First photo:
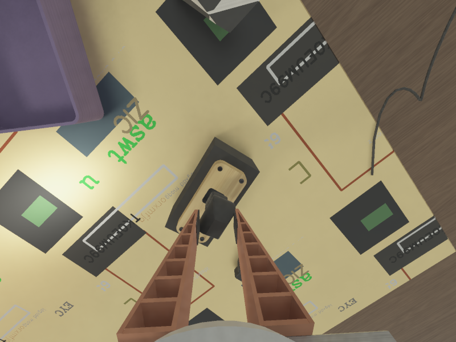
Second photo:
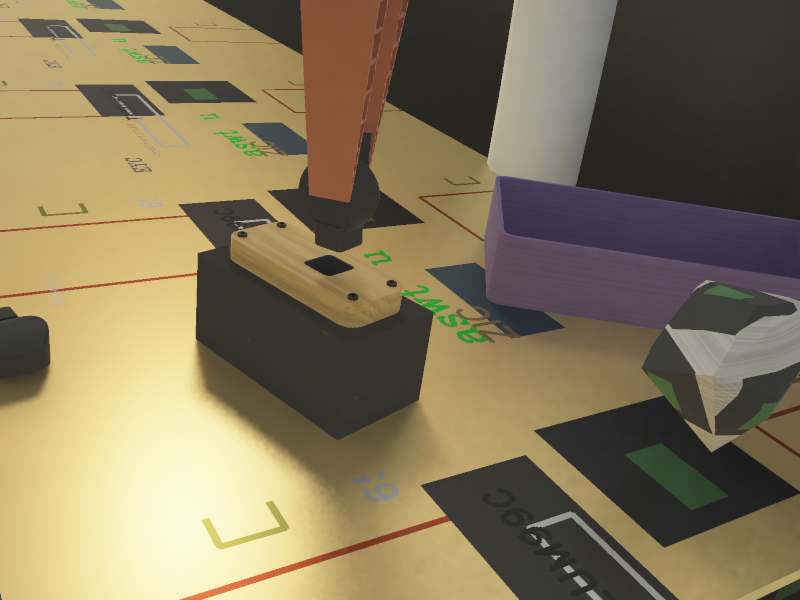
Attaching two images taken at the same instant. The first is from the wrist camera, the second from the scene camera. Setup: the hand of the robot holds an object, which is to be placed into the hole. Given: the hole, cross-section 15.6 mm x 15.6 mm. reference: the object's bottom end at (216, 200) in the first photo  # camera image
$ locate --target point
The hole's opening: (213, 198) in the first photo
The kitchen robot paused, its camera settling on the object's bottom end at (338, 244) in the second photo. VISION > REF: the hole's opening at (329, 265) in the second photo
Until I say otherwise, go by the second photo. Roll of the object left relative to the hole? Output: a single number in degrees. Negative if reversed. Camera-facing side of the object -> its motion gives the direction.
-4.6
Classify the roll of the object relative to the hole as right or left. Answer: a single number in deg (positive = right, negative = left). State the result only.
4.6
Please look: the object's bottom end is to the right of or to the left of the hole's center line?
right
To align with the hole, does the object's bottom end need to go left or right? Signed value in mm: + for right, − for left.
-3.1
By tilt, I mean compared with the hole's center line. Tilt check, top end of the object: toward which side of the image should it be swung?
Right
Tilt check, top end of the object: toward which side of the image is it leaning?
Left
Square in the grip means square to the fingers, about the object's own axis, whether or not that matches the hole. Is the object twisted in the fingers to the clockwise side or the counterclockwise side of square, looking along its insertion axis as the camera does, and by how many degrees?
the clockwise side, 27.0 degrees
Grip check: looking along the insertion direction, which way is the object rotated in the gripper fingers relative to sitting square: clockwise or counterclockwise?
Clockwise
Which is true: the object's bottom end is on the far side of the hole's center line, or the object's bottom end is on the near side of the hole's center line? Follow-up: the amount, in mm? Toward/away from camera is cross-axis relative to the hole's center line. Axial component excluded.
3.7 mm to the near side
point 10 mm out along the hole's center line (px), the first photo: (213, 203)
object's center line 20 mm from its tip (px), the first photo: (216, 214)
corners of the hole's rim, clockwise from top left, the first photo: (210, 187), (225, 195), (216, 208), (201, 201)
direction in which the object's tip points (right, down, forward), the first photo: [-0.04, -0.42, 0.91]
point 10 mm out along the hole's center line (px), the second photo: (331, 243)
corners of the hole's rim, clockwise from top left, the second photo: (302, 262), (330, 254), (355, 267), (327, 276)
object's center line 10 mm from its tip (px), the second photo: (338, 221)
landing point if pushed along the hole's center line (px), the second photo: (335, 269)
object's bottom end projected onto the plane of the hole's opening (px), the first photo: (216, 194)
